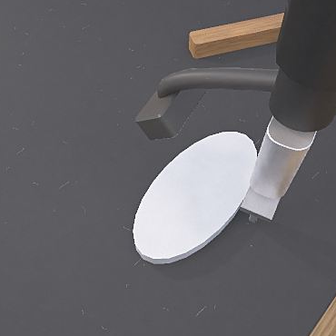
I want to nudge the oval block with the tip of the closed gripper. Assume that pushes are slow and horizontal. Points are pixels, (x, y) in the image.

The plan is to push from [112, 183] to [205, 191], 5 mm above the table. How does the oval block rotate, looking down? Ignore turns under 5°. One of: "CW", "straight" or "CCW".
straight
